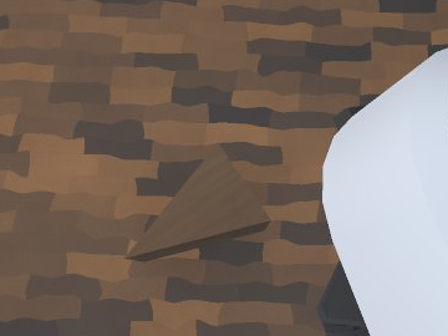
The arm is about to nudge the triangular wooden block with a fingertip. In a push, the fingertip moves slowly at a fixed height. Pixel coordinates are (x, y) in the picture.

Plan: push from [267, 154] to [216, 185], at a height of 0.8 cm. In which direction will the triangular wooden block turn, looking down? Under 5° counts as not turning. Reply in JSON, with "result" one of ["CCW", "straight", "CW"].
{"result": "CCW"}
